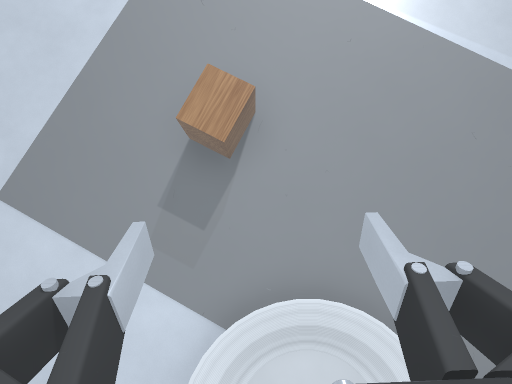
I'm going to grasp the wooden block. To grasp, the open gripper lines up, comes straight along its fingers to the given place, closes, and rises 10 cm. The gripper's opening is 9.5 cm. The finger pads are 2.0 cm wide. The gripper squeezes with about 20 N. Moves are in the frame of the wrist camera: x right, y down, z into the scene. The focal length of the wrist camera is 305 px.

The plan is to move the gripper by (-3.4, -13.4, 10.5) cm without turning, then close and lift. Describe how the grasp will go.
The fingers miss it, and close on air.

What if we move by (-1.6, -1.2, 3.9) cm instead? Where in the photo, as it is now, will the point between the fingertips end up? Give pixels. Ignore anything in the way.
(228, 203)

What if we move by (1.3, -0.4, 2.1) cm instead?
(282, 220)

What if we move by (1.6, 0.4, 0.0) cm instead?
(292, 243)

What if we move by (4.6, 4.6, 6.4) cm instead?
(325, 290)

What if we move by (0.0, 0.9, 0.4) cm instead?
(256, 253)

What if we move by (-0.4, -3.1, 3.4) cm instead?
(249, 170)

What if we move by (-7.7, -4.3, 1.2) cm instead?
(98, 143)

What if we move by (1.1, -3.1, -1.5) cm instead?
(284, 161)
